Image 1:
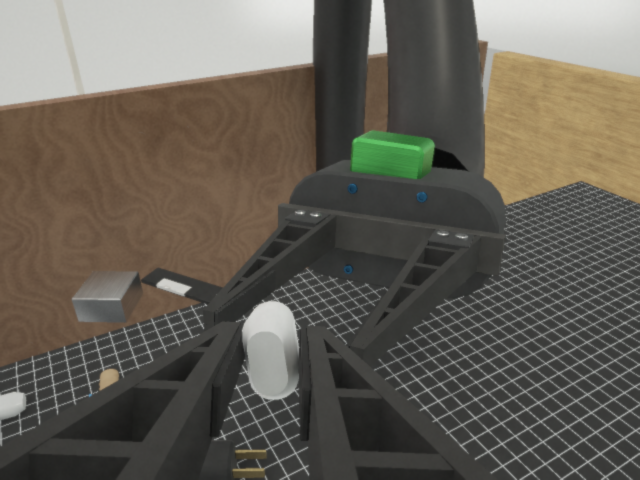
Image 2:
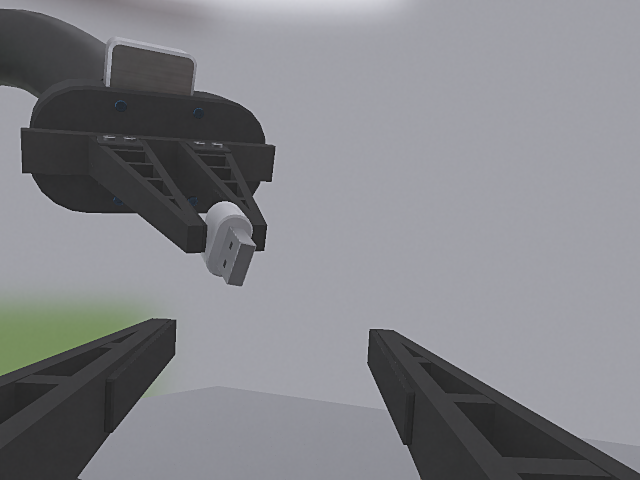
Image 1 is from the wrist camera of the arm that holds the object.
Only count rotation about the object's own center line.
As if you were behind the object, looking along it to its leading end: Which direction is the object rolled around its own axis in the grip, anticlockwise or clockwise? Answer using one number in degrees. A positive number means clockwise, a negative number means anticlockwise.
-12.5
